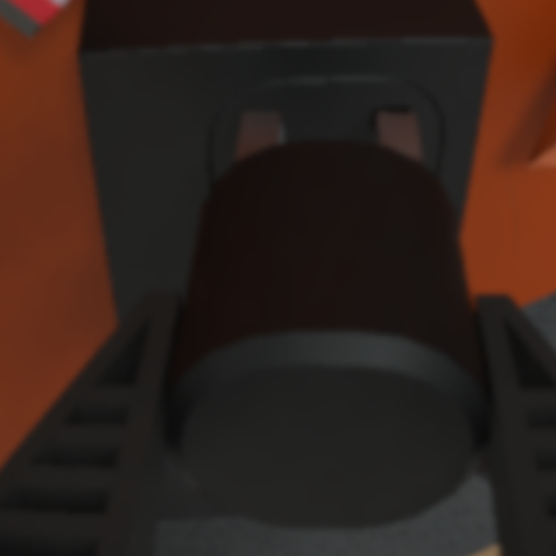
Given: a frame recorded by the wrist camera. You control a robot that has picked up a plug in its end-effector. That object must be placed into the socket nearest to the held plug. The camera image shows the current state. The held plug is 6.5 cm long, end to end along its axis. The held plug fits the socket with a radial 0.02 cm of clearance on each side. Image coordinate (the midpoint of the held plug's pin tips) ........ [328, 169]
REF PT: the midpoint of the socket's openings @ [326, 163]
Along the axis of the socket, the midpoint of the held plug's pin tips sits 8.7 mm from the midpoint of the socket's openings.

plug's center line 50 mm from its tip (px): [327, 369]
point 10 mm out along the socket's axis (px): [333, 199]
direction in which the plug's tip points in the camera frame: [-0.01, -0.61, 0.80]
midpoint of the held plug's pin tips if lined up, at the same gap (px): [332, 194]
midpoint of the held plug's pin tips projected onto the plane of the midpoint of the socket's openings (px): [322, 139]
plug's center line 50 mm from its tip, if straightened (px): [374, 402]

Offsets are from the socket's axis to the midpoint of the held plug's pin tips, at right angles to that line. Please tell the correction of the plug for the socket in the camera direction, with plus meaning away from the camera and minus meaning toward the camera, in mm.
+5.6 mm

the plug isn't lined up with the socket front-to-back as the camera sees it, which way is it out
forward, toward the camera

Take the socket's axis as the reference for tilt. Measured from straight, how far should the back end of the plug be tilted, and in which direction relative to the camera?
9°, away from the camera

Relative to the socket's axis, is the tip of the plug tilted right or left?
right

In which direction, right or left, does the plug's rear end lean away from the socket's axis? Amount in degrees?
left, 6 degrees
